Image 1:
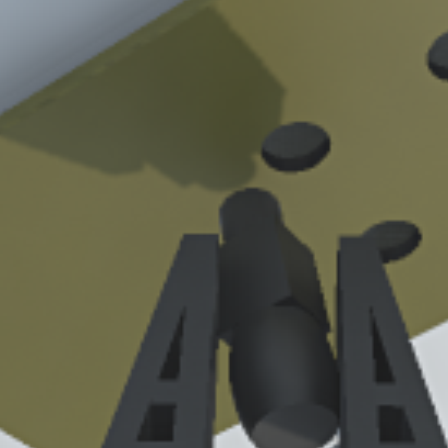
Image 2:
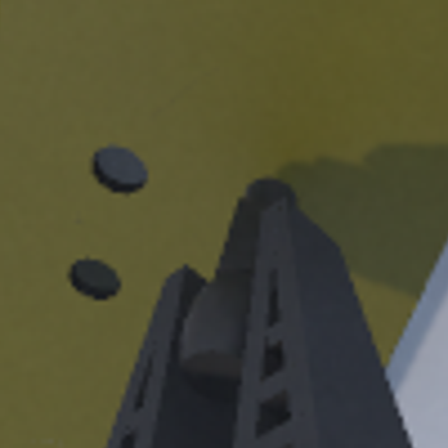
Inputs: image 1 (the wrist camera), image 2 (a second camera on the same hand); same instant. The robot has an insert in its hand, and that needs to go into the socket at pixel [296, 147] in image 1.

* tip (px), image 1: (249, 209)
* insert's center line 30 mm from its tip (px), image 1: (289, 403)
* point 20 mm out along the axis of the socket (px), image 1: (321, 274)
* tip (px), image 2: (271, 197)
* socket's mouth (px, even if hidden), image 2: (269, 221)
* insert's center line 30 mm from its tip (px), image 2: (226, 354)
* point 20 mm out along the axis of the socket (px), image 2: (238, 312)
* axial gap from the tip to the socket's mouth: 5 mm
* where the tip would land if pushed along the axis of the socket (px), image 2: (277, 178)
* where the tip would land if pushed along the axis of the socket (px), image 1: (244, 182)
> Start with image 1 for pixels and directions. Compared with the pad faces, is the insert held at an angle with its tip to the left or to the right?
left
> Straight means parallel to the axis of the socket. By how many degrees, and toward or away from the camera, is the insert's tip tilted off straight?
3 degrees, away from the camera.
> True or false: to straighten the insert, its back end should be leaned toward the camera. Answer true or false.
false
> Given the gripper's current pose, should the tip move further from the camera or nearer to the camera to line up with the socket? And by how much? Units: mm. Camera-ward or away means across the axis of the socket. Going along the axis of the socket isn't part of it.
nearer, 4 mm
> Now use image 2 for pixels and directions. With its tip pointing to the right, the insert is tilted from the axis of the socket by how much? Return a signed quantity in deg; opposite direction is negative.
-2
